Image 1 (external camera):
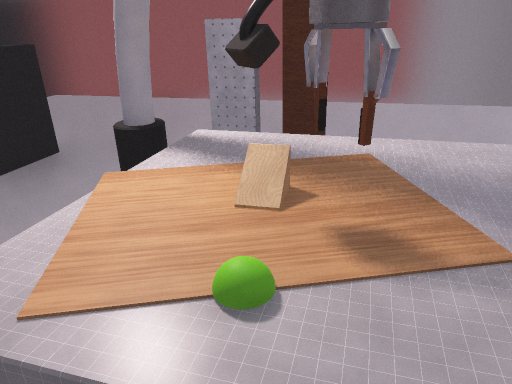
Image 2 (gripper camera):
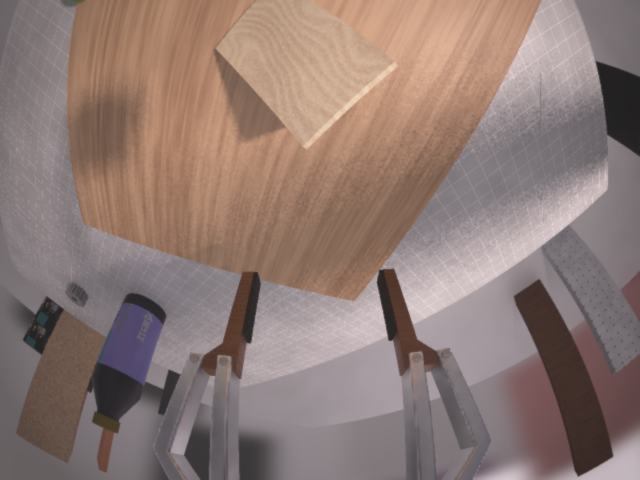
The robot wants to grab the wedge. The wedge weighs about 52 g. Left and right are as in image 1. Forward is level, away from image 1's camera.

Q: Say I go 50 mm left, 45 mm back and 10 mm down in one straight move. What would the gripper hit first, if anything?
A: Nothing
